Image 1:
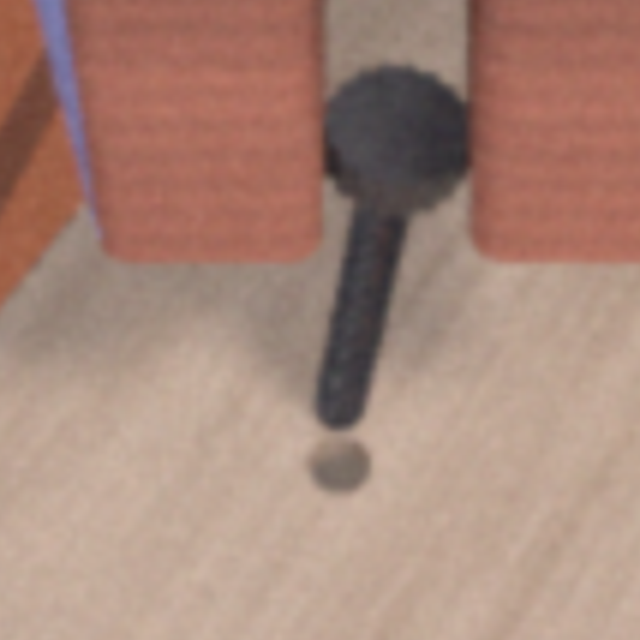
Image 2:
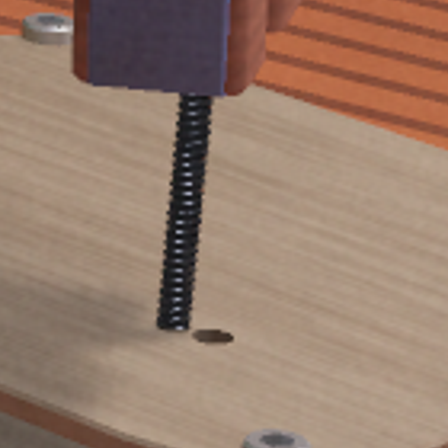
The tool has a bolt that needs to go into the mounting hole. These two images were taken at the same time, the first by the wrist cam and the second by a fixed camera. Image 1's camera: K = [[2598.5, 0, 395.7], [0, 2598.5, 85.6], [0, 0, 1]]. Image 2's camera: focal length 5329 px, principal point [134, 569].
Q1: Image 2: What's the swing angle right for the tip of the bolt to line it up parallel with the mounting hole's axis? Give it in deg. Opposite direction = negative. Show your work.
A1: Tip at [173, 327]
10 mm back along its center line: [185, 207]
If it were straight, that would be at [182, 211]
The difference has a component of 2.3 px right
At about 12.4 px/mm, that's 2.3 / 12.4 = 0.2 mm
Its top leans asin(0.2 / 10) = 1° that way, so its tip points left
Answer: 1

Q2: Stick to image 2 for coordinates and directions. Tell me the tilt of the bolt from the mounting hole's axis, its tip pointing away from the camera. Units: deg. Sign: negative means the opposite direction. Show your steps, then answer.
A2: If it were straight, the bolt would be seen about 70° from end-on
It's seen about 77° from end-on
Its top leans 77 - 70 = 7° farther from the camera, so its tip points closer to the camera
Answer: -7

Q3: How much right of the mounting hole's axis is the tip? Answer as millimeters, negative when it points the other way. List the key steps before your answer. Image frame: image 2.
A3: Tip at [173, 327], mounting hole at [212, 336]
Gap along the axis ≈ 0.3 mm
Pushed straight in, it lands at [172, 331]
Its miss has a component of 40.1 px left
Scale that way ≈ 12.3 px/mm
Offset = 40.1 / 12.3 = 3.3 mm
Answer: -3.3

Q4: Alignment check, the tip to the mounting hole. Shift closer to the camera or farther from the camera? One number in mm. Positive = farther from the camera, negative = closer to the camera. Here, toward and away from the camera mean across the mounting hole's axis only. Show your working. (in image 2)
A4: Image 2: tip at [173, 327], mounting hole at [212, 336]
Image 1: tip at [339, 409], mounting hole at [339, 465]
Let g be the gap along the axis, d the offset away from image 2's camera, and s the offset to the right in image 2
s ≈ -3.3 mm
In image 2 it looks 0.5 mm out along the axis: 0.94 g + 0.35 d = 0.5
In image 1 it looks 0.1 mm across the axis (right is positive): 0.99 d + 0.11 s = 0.1
Solving: g = 0.4 mm, d = 0.5 mm
Answer: -0.5
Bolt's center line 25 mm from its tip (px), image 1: [395, 148]
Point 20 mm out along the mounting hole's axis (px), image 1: [332, 266]
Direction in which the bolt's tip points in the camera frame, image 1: [-0.12, 0.59, 0.80]
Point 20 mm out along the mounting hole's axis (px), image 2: [232, 102]
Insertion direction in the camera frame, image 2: [-0.07, 0.92, 0.39]
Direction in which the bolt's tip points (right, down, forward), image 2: [-0.10, 0.96, 0.28]
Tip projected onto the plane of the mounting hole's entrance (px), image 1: [339, 412]

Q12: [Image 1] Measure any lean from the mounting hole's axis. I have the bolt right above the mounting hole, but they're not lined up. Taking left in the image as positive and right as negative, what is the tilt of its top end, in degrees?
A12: -7°

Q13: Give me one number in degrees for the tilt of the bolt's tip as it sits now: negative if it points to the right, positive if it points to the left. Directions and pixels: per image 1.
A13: +7°
